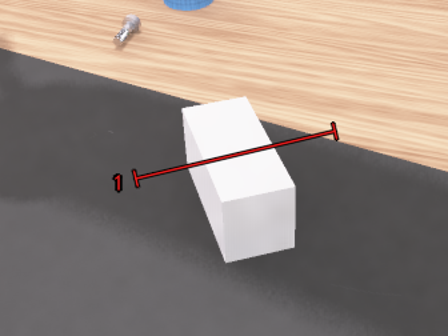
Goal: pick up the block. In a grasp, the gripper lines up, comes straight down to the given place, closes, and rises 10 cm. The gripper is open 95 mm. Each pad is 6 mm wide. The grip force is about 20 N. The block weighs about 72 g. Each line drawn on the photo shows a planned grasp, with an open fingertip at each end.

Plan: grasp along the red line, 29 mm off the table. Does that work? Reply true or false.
true
